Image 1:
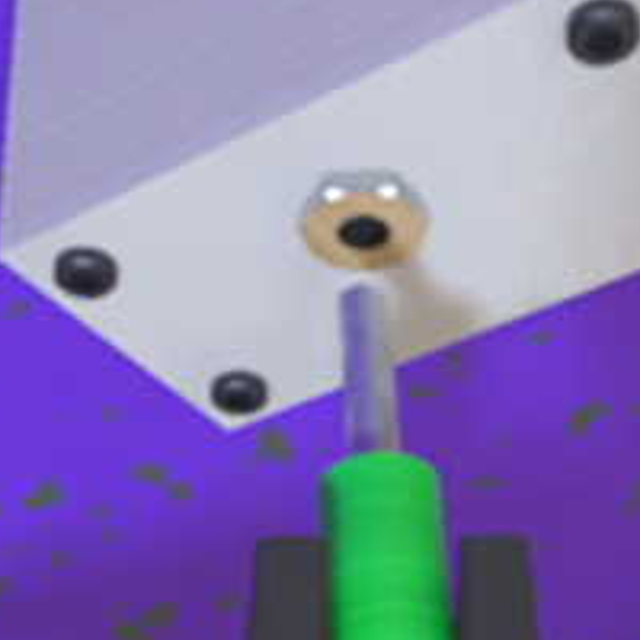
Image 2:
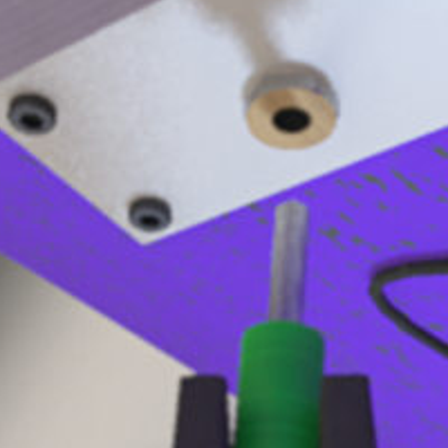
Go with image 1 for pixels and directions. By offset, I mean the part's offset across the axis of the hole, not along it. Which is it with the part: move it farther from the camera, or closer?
Move it farther from the camera, 4.0 mm.
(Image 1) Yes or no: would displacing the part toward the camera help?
No
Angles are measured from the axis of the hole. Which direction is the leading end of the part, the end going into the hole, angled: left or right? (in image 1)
left
